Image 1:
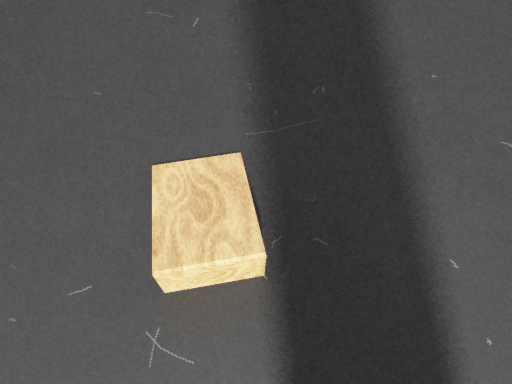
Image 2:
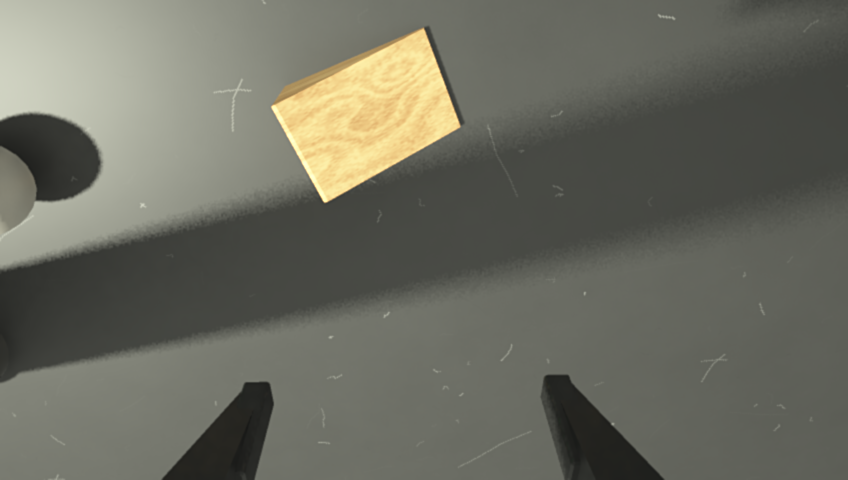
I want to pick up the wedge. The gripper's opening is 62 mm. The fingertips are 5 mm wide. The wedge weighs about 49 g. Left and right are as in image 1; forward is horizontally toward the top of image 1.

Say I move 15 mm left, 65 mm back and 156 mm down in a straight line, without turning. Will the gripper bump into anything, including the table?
No.
